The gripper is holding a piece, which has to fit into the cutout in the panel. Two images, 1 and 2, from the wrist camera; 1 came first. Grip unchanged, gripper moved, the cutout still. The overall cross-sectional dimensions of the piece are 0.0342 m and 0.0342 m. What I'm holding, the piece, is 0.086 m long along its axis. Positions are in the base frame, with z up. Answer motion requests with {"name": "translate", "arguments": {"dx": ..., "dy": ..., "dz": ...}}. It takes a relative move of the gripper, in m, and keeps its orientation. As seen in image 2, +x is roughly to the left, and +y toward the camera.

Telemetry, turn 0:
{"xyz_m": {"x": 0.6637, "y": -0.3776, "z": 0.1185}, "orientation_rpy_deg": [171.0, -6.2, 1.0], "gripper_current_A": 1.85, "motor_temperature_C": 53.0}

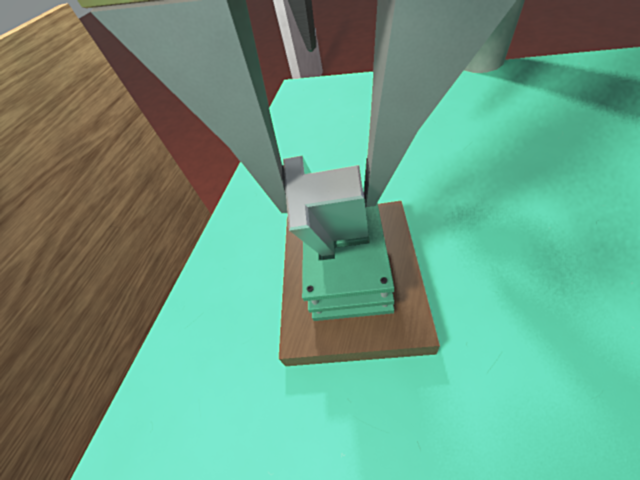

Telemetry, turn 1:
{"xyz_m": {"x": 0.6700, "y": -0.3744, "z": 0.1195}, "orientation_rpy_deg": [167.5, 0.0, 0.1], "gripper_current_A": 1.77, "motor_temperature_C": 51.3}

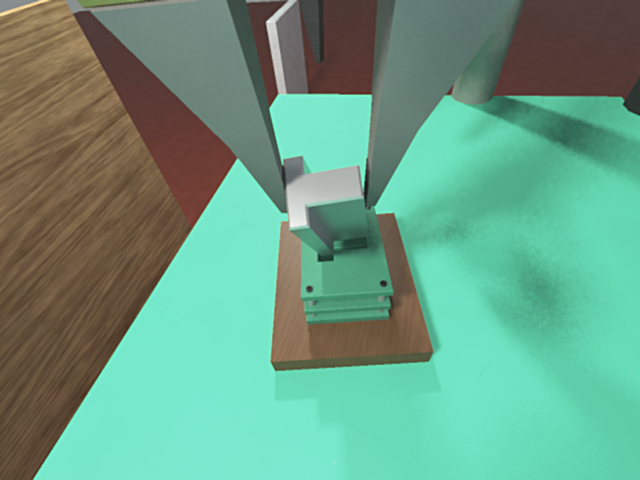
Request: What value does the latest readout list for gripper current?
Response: 1.77 A
